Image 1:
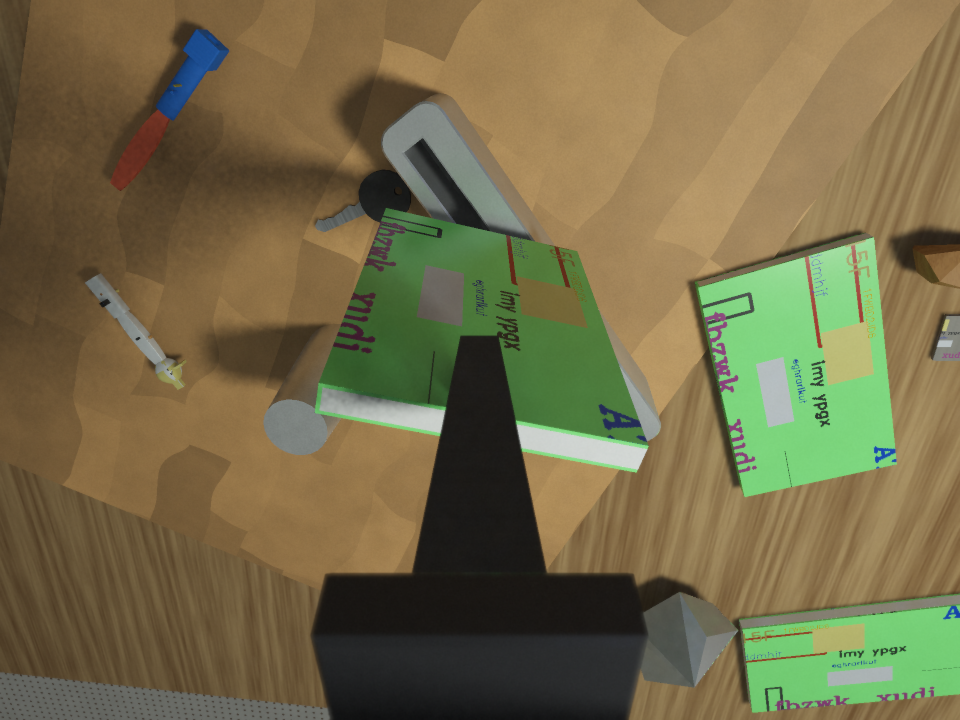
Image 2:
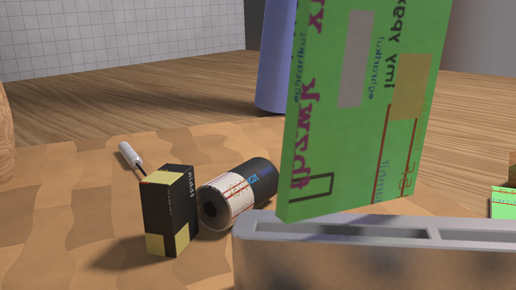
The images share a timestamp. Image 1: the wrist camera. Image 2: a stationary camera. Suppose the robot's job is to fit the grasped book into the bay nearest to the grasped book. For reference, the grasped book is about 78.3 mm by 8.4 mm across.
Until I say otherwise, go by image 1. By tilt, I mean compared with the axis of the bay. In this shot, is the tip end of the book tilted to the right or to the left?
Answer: It's tilted to the left.
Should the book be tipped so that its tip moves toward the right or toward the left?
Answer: Its tip should move toward the right.
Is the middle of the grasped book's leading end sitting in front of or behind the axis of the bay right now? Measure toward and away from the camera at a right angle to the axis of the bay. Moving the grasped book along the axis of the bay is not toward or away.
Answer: Behind
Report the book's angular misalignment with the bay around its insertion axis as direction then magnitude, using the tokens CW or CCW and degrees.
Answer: CCW 40
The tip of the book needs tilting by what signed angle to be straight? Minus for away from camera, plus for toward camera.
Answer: -3°
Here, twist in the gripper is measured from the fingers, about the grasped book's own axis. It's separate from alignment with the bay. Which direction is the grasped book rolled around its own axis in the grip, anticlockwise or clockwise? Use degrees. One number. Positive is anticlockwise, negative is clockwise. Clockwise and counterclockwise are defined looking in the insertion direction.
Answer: -13
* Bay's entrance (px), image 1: [472, 226]
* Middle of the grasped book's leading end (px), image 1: [480, 239]
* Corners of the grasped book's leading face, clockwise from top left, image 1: [386, 207], [577, 251], [571, 269], [382, 228]
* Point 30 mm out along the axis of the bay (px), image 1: [465, 247]
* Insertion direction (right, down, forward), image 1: [0.08, -0.44, 0.89]
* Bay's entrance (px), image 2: [339, 229]
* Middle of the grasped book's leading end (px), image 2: [349, 204]
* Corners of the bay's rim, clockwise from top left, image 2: [257, 220], [425, 227], [430, 238], [254, 230]
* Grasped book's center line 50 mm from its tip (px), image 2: [366, 99]
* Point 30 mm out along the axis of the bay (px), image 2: [340, 169]
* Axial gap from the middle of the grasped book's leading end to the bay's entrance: 11.8 mm
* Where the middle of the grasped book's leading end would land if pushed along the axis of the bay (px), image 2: [348, 226]
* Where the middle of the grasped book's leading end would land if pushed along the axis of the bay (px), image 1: [483, 232]
